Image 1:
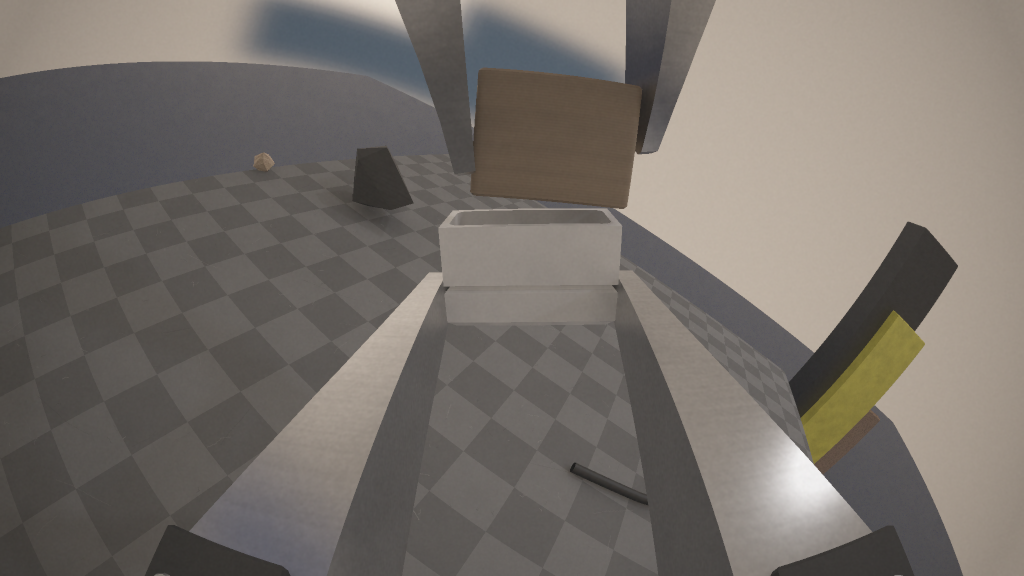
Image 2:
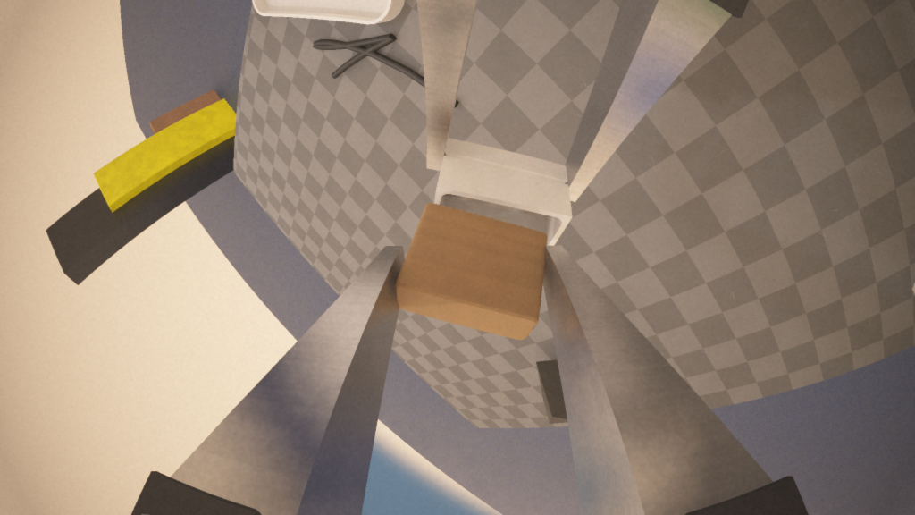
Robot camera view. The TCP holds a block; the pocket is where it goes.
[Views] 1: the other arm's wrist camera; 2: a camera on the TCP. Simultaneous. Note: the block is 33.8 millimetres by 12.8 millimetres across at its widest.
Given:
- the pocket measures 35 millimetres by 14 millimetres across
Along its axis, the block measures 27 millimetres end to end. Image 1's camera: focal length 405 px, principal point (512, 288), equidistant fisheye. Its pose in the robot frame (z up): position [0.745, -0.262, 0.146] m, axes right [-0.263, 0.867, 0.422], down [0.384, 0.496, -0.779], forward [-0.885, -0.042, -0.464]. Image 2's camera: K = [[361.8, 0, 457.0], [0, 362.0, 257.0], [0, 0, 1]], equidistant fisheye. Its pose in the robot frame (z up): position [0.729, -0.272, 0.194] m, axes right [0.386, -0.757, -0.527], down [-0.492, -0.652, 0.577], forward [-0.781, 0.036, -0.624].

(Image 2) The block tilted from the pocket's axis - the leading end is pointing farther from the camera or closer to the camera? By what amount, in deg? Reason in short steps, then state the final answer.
Leading end at (483, 230)
20 mm back along its center line: (469, 291)
If it were straight, that would be at (477, 293)
The difference has a component of 0.8 px closer to the camera
At about 2.01 px/mm, that's 0.8 / 2.01 = 0.4 mm
Its tail end leans asin(0.4 / 20) = 1° that way, so its leading end points farther from the camera
Answer: 1° farther
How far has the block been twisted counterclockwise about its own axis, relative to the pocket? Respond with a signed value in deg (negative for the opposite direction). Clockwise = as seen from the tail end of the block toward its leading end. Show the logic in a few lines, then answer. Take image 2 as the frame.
Across its leading end, its midline runs from (427, 216) to (540, 246)
Matched to the pocket, that would run from (427, 214) to (539, 247)
So it's rolled about 3° counterclockwise
Answer: +3
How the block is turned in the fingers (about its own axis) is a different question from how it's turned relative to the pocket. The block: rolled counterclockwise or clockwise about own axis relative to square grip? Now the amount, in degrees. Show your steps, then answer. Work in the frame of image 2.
Across its leading end, its midline runs from (427, 216) to (540, 246)
Square in the fingers, that would run from (427, 222) to (542, 239)
So it's rolled about 10° clockwise
Answer: 10° clockwise
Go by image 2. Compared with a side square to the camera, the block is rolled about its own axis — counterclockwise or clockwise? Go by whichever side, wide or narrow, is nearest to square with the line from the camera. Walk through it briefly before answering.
Across its leading end, its midline runs from (427, 216) to (540, 246)
Square to the camera, that would run from (426, 217) to (540, 244)
So it's rolled about 2° clockwise
Answer: Clockwise
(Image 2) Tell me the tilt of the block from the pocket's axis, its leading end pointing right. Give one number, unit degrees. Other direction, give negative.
+6
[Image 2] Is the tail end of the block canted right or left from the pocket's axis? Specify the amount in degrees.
6° left
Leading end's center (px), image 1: (548, 196)
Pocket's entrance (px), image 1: (530, 216)
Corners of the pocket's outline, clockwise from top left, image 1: (458, 211), (601, 209), (612, 223), (447, 225)
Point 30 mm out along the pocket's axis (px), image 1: (527, 82)
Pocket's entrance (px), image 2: (498, 221)
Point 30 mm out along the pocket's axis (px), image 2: (492, 316)
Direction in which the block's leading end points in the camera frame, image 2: [0.22, -0.79, 0.57]
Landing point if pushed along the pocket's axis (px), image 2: (485, 218)
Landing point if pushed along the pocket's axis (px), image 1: (548, 216)
